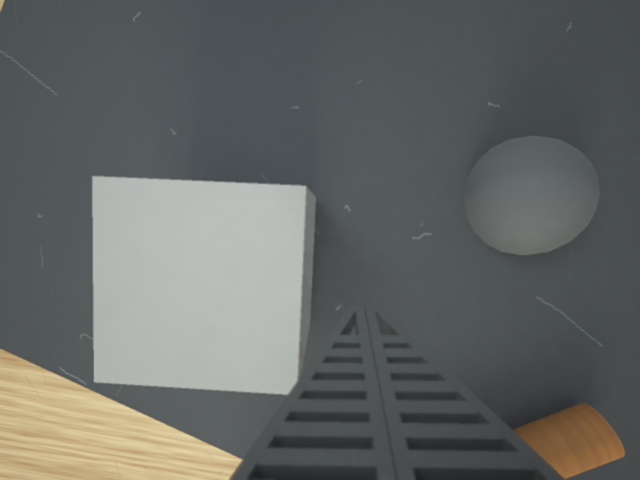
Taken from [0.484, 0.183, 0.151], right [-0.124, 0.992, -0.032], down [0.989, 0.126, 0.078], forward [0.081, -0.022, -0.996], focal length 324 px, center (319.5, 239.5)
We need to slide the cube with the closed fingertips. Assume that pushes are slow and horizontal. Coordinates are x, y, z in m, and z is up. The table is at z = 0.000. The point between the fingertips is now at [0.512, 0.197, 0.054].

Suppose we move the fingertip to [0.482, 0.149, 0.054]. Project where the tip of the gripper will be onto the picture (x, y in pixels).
[220, 193]

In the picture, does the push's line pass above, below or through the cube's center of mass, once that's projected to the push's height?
Above it

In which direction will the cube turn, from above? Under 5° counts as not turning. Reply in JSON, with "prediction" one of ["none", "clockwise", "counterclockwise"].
{"prediction": "counterclockwise"}

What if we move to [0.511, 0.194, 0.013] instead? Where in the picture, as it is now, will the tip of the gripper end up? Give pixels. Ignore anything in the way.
[347, 280]

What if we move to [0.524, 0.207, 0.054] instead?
[391, 353]

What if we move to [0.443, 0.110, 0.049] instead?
[112, 54]

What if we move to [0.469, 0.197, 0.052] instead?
[382, 171]
